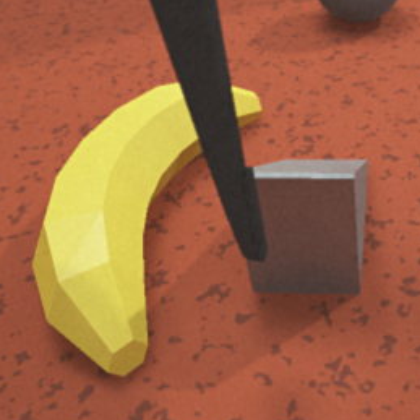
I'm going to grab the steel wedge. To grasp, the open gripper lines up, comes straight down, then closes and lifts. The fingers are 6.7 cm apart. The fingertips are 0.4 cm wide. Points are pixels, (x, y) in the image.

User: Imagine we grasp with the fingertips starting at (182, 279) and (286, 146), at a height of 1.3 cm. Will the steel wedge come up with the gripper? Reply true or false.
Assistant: false
